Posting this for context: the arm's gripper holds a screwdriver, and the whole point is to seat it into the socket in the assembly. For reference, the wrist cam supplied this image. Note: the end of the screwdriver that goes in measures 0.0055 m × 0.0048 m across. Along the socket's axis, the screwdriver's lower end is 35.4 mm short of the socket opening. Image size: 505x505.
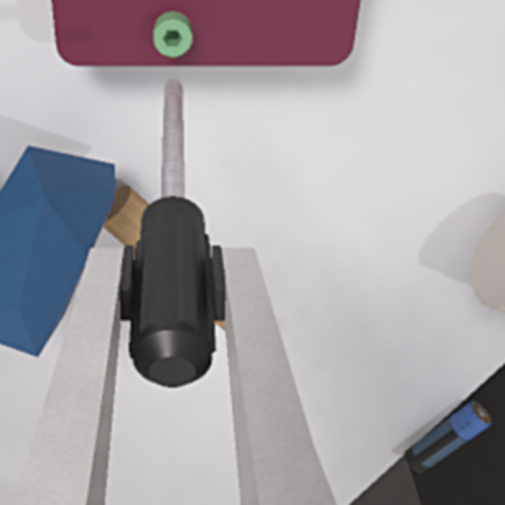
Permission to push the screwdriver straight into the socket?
Yes. It's lined up and straight, so push it straight in.
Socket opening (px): (172, 39)
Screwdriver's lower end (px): (173, 87)
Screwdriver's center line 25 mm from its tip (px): (173, 130)
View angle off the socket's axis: 22°
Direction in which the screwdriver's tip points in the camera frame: [0.00, -0.60, 0.80]
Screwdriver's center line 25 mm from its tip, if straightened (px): (173, 130)
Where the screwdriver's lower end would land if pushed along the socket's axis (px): (173, 38)
